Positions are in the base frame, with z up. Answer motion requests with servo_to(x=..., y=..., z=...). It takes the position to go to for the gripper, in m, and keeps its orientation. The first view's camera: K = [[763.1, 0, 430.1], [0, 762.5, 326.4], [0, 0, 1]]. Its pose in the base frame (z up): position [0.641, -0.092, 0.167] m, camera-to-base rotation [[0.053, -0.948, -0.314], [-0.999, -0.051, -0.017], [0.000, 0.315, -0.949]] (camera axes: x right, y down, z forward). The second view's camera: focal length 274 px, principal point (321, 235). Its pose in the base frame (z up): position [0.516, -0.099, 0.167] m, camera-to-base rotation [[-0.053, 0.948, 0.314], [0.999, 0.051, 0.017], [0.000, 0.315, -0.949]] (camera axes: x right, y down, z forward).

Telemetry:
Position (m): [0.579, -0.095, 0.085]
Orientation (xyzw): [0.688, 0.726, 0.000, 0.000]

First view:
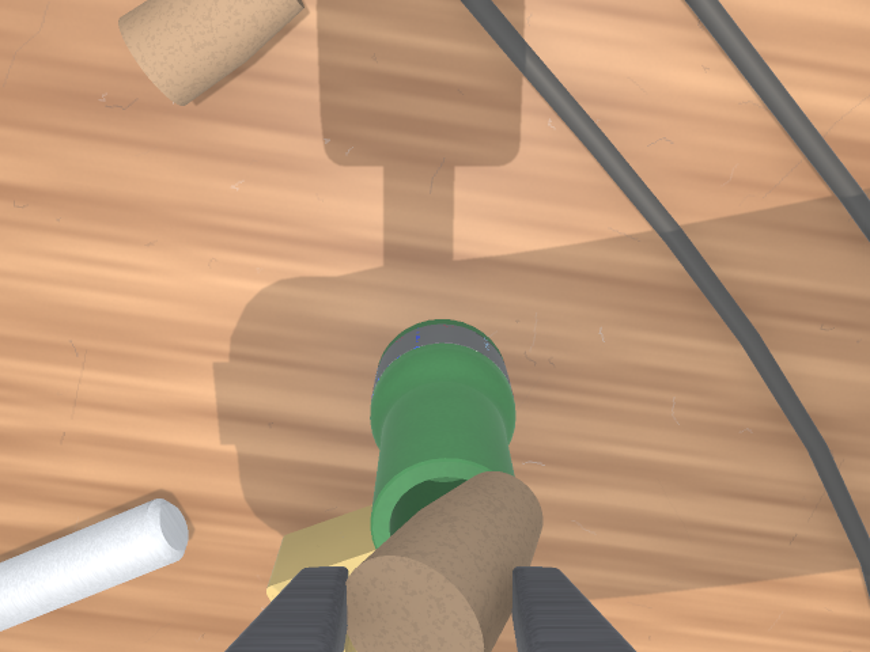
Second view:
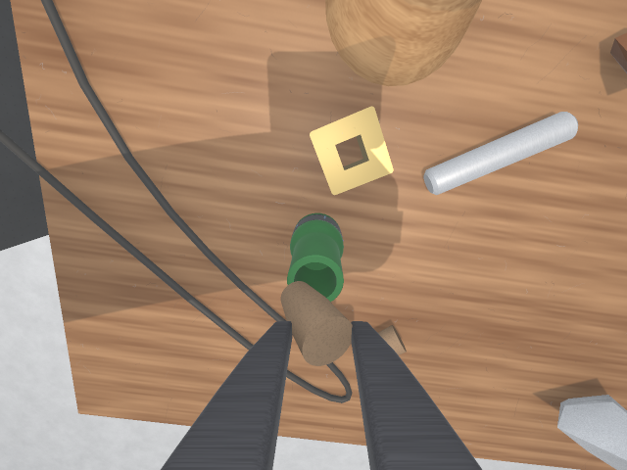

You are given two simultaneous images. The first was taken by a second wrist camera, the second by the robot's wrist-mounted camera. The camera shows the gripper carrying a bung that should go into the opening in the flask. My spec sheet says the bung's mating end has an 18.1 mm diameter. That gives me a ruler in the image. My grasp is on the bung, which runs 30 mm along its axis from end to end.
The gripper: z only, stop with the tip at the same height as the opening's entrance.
servo_to(x=0.579, y=-0.095, z=0.082)

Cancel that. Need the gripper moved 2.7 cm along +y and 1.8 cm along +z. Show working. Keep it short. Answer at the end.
Now at [0.579, -0.095, 0.085]
Move by [0.000, 0.027, 0.018]
x: 0.579 + 0.000 = 0.579
y: -0.095 + 0.027 = -0.068
z: 0.085 + 0.018 = 0.103
Answer: servo_to(x=0.579, y=-0.068, z=0.103)
